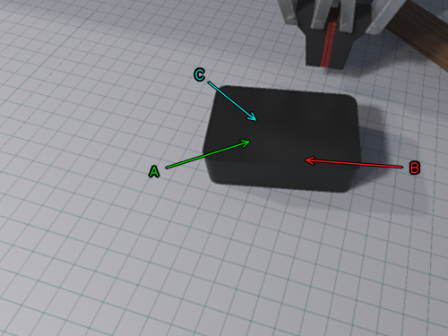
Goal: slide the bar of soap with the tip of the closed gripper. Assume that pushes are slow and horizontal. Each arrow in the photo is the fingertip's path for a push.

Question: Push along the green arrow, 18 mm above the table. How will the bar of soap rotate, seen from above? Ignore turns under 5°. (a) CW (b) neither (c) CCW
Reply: b
